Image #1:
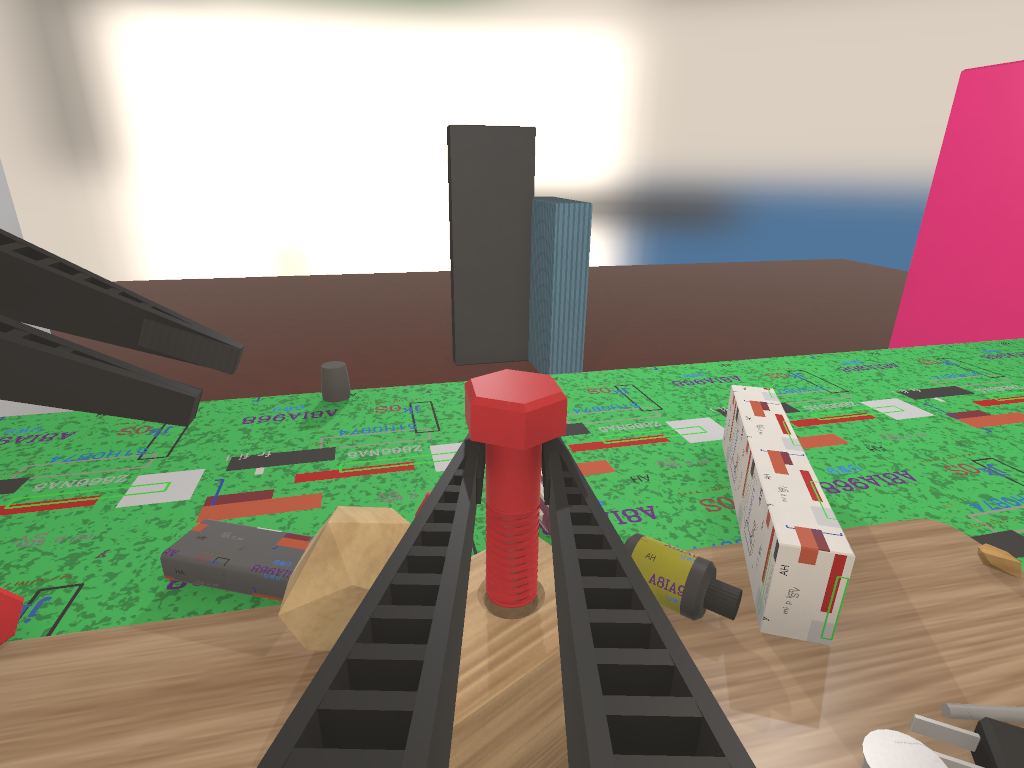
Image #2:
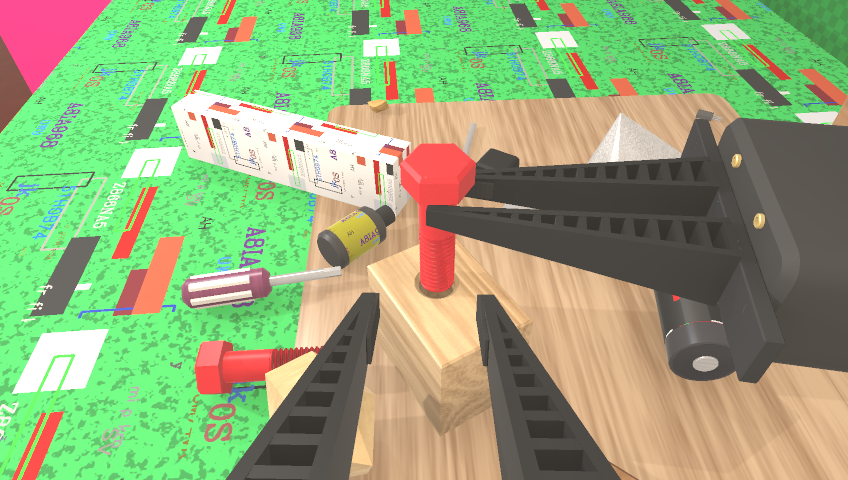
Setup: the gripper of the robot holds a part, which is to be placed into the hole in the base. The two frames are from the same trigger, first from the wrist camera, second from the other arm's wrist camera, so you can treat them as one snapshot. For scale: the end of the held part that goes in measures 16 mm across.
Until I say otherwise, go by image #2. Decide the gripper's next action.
It's lined up and straight, so guide it straight in.
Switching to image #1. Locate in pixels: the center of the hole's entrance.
(511, 593)
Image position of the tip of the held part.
(511, 590)
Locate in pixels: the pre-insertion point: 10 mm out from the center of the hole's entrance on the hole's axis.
(511, 567)
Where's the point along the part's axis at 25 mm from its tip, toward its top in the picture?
(512, 521)
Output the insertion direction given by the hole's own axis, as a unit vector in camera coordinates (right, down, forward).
[-0.01, 0.94, 0.35]
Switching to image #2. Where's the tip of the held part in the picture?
(437, 280)
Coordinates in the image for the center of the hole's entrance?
(436, 281)
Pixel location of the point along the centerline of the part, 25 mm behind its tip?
(437, 241)
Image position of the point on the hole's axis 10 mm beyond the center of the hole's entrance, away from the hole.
(436, 267)
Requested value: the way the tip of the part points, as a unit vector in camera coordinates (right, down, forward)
[0.01, 0.72, 0.69]
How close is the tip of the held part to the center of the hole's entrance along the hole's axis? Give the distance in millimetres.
1.2 mm
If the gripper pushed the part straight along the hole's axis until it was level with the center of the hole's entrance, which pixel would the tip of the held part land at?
(436, 281)
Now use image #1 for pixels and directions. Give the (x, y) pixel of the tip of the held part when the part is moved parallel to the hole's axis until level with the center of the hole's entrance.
(511, 593)
